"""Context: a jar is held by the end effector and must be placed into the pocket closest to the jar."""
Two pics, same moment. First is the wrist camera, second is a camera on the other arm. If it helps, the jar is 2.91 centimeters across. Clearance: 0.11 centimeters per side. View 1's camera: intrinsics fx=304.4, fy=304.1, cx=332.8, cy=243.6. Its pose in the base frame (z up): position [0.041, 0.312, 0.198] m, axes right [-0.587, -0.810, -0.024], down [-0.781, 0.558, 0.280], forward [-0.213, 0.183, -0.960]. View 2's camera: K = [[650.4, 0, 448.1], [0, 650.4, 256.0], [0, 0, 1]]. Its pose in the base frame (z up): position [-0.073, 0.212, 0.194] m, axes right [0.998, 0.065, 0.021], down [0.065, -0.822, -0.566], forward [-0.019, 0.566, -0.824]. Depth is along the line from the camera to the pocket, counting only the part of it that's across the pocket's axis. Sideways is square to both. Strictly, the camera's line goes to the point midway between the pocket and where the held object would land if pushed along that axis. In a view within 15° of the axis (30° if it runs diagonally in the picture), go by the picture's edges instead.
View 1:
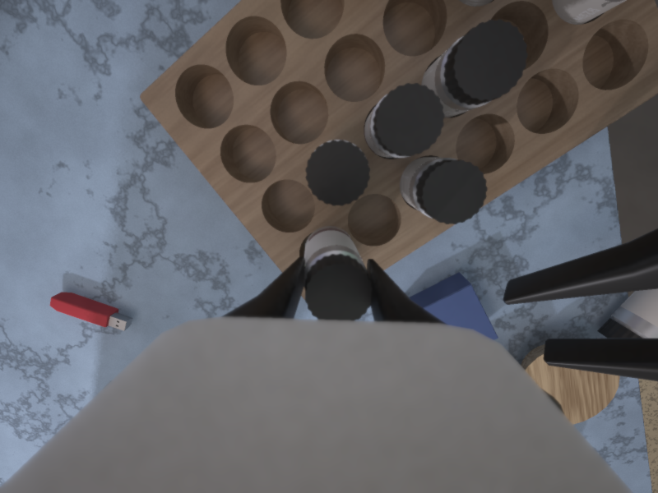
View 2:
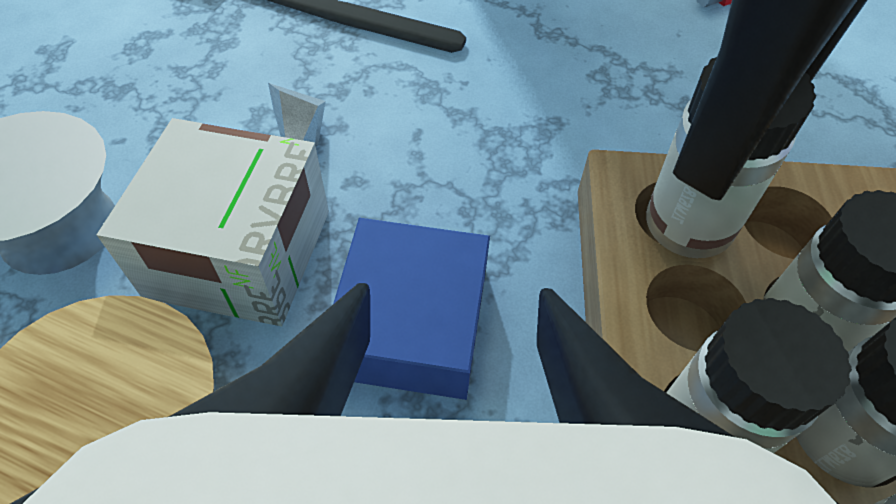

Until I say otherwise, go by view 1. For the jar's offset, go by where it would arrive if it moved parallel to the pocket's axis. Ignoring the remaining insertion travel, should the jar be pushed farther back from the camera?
Yes.
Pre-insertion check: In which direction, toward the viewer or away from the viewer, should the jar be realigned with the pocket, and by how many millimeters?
Away from the viewer, 4 mm
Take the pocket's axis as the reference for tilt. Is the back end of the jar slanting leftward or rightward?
It slants rightward.
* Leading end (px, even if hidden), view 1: (329, 248)
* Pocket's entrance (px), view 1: (324, 254)
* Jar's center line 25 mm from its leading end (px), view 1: (332, 263)
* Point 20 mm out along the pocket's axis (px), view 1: (323, 266)
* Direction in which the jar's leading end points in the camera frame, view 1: [-0.08, -0.29, 0.95]
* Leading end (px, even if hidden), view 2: (689, 223)
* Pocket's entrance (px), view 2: (681, 214)
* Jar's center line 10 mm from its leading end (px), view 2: (698, 206)
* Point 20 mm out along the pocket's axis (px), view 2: (701, 175)
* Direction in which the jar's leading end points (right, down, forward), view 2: [0.05, 0.50, 0.86]
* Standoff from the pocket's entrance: 1 mm
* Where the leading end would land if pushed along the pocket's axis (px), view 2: (688, 225)
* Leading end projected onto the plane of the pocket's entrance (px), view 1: (329, 248)
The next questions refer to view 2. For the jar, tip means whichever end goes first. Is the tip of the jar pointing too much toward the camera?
No
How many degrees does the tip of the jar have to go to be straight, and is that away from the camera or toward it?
6°, toward the camera
